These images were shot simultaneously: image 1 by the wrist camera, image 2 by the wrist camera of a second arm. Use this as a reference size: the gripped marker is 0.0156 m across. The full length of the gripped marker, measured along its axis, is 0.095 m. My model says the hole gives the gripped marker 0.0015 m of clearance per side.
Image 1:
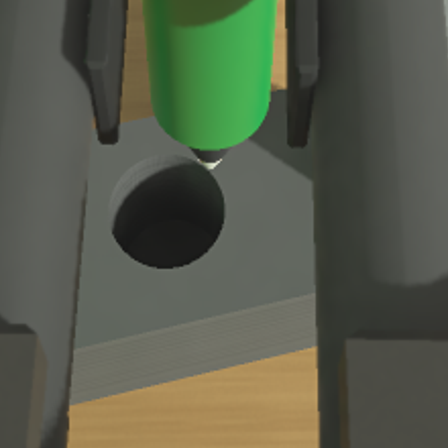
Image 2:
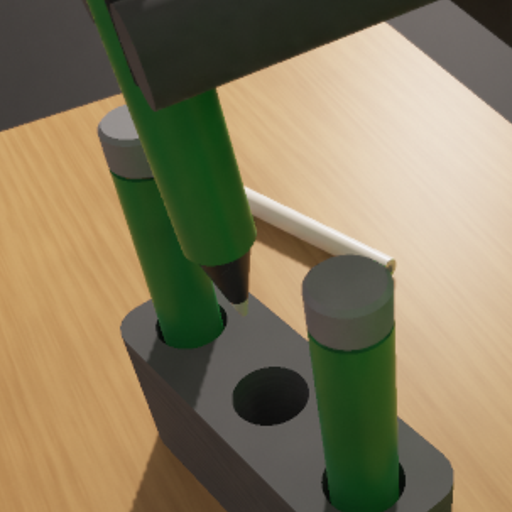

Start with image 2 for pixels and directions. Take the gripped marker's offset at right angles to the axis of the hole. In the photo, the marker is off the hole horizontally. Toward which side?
The left side

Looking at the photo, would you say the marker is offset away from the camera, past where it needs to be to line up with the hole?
Yes

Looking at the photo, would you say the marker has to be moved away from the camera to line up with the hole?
No

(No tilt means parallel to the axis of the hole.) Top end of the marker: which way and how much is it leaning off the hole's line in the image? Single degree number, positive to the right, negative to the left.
-4°

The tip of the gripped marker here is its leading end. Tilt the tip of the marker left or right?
Left

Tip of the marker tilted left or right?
Right
